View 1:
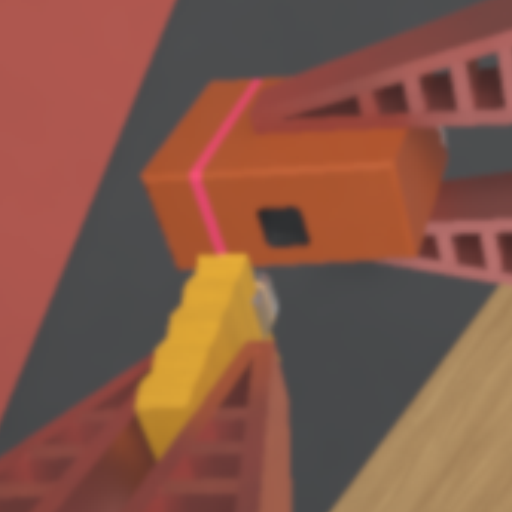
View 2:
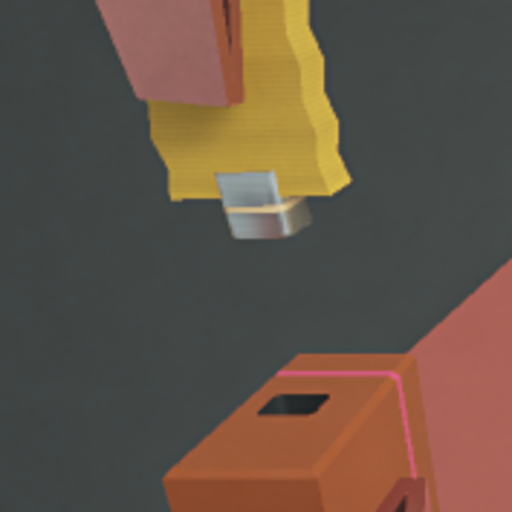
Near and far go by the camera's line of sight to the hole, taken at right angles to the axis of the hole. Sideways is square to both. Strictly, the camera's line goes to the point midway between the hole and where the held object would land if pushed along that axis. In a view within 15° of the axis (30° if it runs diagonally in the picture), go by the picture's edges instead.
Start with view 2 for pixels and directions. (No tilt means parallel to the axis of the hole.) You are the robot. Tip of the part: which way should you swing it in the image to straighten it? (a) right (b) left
b

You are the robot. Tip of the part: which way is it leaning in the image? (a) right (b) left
a

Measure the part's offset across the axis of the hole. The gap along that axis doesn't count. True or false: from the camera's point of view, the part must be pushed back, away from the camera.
True

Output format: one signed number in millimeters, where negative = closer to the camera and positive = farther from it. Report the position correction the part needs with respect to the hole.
2.8

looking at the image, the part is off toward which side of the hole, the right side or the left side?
the right side

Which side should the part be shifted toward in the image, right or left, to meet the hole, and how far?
Left, 1.9 mm

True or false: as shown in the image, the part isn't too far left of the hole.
True
